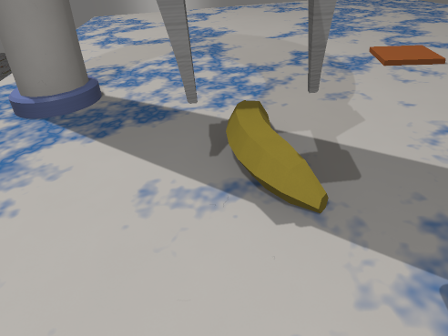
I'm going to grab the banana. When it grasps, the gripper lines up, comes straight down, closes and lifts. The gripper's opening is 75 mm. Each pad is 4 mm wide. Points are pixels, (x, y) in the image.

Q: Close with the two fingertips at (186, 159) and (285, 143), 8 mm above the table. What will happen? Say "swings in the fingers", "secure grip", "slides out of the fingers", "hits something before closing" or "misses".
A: secure grip
